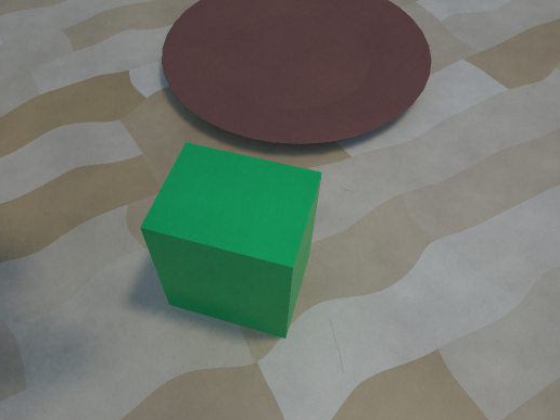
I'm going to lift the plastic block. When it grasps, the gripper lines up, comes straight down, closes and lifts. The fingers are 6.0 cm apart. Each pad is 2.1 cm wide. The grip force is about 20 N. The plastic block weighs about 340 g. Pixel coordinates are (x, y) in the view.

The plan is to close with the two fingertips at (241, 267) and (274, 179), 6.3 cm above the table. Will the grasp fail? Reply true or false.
true
